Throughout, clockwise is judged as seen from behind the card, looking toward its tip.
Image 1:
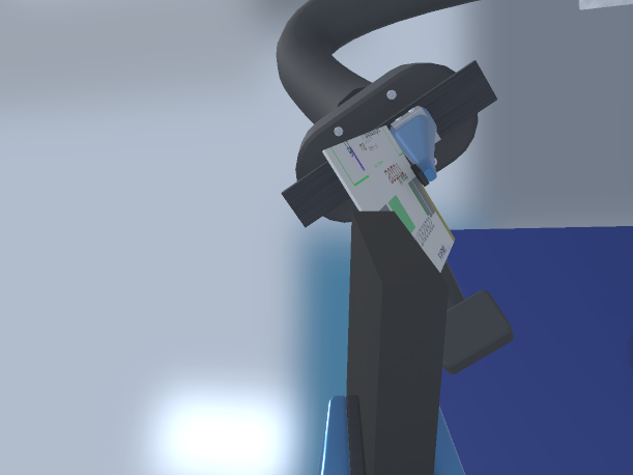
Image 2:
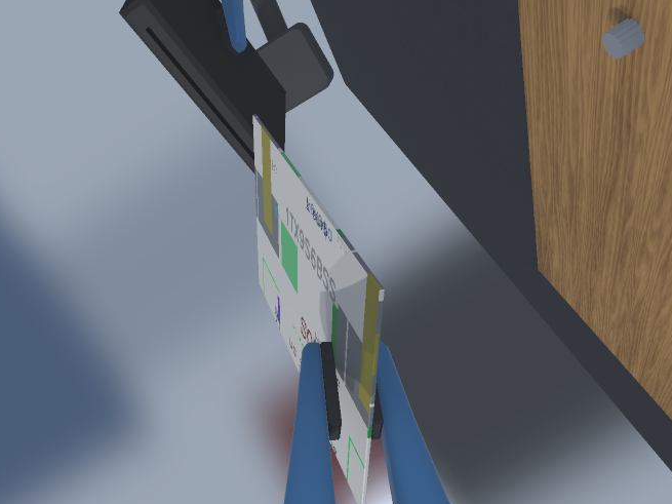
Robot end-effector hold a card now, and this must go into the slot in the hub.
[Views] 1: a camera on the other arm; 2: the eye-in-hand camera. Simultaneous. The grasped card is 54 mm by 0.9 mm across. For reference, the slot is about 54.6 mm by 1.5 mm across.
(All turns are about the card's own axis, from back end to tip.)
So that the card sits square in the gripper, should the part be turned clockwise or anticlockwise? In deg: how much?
1.1° clockwise

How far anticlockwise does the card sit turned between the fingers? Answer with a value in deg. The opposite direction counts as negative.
1.1
